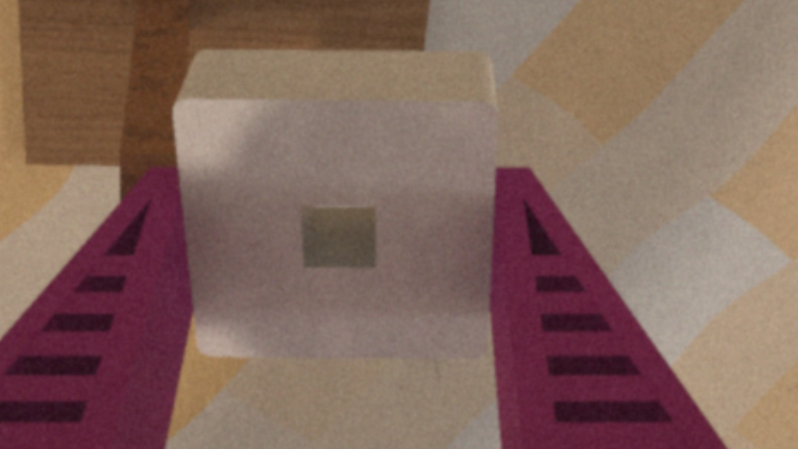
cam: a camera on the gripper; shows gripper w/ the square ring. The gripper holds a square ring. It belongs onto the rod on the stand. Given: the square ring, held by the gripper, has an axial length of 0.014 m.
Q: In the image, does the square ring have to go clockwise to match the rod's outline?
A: Yes.

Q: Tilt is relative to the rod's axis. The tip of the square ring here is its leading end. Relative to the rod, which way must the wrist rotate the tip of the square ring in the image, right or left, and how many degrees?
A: Left, 9.9 degrees

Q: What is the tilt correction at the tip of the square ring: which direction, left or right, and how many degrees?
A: Left, 9.9°

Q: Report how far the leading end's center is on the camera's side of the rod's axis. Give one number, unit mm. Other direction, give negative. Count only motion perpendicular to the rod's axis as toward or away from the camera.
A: 0.8

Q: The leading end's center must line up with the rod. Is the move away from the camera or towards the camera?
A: away

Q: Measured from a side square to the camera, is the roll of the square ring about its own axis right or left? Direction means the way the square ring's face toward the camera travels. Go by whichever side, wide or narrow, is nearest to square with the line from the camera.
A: left

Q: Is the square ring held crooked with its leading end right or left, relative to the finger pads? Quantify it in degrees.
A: 0.8° right

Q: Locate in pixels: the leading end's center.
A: [345, 178]

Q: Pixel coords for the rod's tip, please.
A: [152, 182]

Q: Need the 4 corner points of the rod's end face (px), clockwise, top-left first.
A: [119, 153], [186, 154], [184, 209], [120, 209]

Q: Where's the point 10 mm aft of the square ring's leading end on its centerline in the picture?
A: [341, 218]

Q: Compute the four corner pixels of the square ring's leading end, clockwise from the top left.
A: [192, 48], [492, 50], [482, 294], [215, 292]

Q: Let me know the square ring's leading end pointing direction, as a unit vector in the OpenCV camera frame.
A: [0.01, -0.47, 0.88]

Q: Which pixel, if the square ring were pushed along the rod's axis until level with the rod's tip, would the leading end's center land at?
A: [342, 161]

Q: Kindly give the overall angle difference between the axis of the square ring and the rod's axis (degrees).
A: 9.9
